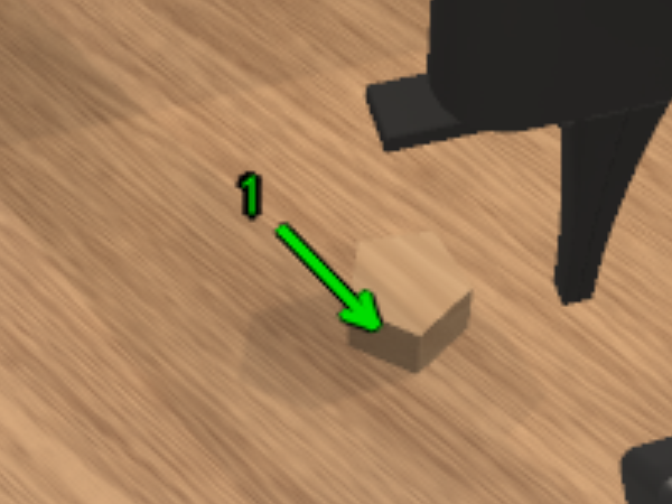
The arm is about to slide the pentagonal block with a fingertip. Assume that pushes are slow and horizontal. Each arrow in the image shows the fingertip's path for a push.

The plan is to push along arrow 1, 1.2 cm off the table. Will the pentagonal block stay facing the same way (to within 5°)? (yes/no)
no
